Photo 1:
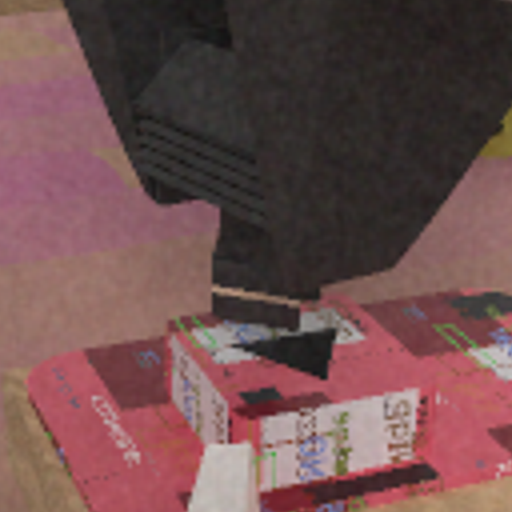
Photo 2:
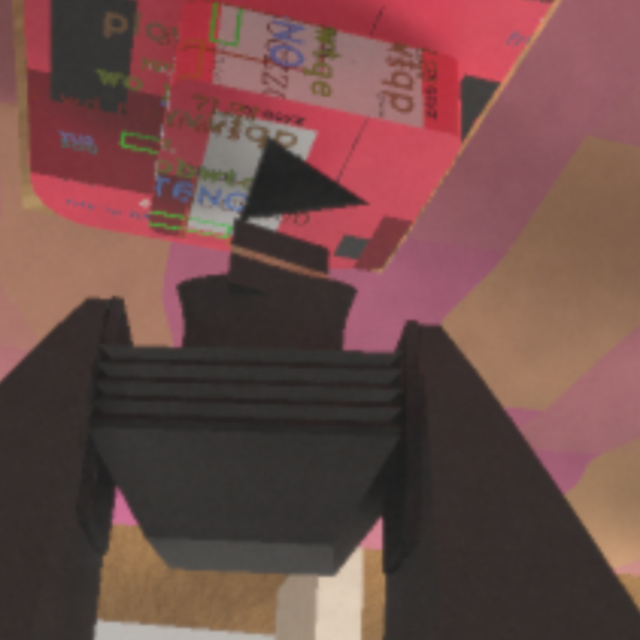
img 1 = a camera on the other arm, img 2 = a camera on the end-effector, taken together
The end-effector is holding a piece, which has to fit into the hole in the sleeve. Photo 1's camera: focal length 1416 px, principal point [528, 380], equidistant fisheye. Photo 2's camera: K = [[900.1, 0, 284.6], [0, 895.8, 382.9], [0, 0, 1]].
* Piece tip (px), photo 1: [264, 315]
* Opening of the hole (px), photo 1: [297, 350]
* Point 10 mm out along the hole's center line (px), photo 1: [299, 291]
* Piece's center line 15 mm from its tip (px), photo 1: [267, 223]
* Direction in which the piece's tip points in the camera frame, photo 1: [-0.10, 0.88, 0.46]
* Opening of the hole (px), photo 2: [292, 189]
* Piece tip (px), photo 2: [269, 246]
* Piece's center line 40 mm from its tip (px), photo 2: [246, 538]
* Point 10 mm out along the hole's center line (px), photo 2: [287, 253]
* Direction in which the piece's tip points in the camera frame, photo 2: [0.06, -0.91, 0.41]
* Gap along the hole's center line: 6.2 mm
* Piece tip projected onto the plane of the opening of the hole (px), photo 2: [272, 208]
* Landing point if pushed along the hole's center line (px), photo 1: [264, 351]

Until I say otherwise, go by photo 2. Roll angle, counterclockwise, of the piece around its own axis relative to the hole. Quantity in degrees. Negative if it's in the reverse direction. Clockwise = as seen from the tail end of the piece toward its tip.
17.3

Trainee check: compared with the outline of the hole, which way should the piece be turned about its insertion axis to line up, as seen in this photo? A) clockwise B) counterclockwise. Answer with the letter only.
A

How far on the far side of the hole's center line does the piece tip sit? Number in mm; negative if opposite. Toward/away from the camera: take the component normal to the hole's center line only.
4.6

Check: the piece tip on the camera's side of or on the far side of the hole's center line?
Far side

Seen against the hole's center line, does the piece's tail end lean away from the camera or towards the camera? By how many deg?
Away, 0.2°
